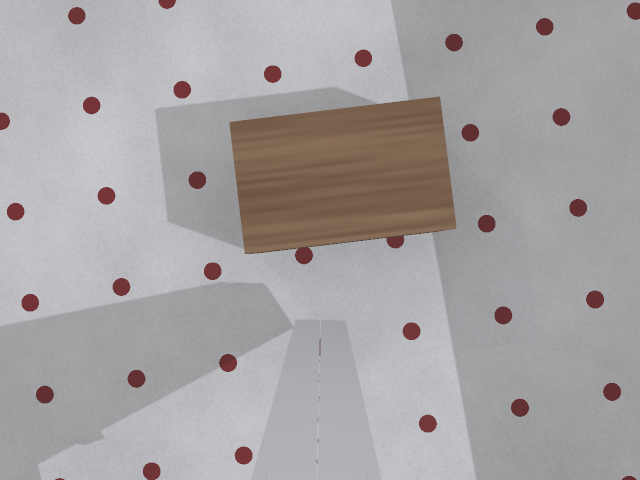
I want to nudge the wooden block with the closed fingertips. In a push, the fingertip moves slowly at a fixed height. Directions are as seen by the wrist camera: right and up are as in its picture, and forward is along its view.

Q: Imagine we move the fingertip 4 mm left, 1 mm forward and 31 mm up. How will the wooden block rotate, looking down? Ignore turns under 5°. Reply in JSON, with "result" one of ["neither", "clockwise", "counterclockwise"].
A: {"result": "clockwise"}
